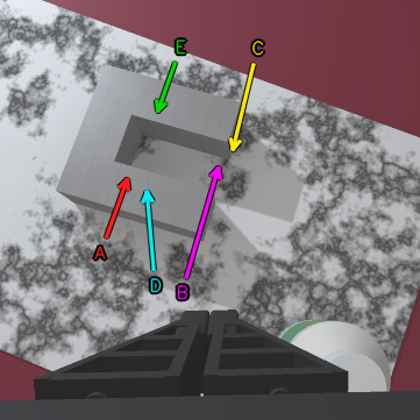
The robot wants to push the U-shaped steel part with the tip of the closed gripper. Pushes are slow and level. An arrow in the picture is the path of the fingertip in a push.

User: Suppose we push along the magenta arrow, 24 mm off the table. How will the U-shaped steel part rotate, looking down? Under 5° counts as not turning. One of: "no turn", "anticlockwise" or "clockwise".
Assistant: anticlockwise
